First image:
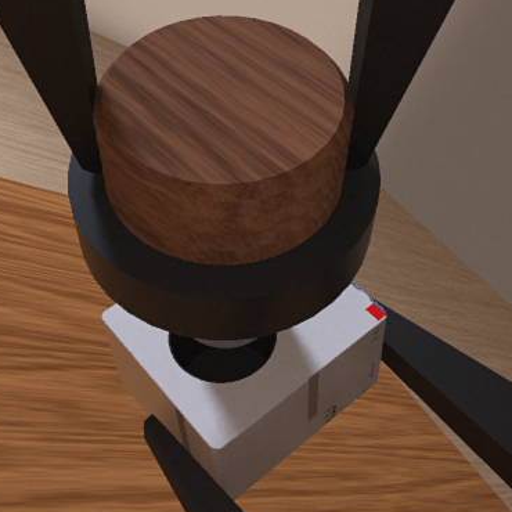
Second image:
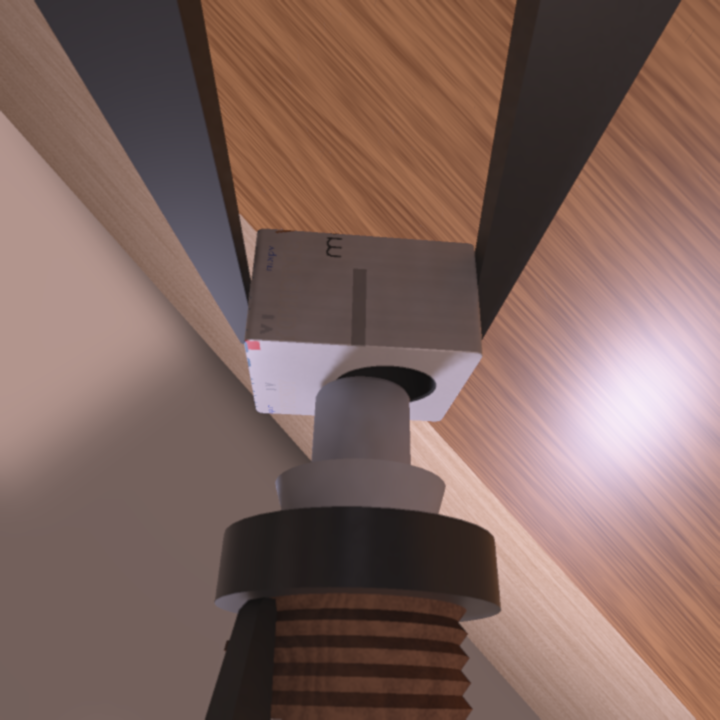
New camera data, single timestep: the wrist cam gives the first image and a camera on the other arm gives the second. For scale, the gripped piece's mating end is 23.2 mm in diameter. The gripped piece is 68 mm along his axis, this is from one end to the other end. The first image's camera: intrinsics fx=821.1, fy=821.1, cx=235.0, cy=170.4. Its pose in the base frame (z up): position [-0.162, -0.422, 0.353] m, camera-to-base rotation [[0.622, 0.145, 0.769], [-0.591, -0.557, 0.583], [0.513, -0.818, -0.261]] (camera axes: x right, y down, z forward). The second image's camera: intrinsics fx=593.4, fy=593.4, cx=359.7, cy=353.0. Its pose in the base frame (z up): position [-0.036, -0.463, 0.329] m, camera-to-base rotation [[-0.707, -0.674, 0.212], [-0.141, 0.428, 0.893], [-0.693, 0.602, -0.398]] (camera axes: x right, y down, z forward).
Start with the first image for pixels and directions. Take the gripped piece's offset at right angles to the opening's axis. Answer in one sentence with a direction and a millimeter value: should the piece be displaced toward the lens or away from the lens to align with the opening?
It should be displaced 7 mm toward the lens.
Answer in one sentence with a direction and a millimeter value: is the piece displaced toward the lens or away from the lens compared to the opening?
It is displaced 7 mm away from the lens.
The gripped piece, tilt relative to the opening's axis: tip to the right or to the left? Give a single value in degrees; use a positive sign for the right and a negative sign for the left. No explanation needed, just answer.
-3
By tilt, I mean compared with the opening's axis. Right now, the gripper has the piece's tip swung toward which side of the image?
Left
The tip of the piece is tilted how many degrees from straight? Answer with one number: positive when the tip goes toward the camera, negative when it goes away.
-3°
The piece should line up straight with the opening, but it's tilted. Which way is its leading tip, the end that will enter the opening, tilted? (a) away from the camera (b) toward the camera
a
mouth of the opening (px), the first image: (222, 334)
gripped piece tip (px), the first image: (225, 305)
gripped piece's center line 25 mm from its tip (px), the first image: (225, 241)
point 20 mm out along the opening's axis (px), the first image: (216, 281)
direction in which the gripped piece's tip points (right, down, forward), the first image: [0.00, 0.66, 0.75]
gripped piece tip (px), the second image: (362, 397)
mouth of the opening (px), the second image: (385, 386)
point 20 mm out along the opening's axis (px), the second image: (385, 468)
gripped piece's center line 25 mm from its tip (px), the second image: (360, 497)
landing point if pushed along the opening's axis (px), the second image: (362, 393)
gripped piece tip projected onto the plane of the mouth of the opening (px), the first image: (226, 308)
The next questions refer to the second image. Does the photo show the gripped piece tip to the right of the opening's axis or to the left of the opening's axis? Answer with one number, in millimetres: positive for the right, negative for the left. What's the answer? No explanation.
-6
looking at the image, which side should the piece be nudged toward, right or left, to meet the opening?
right
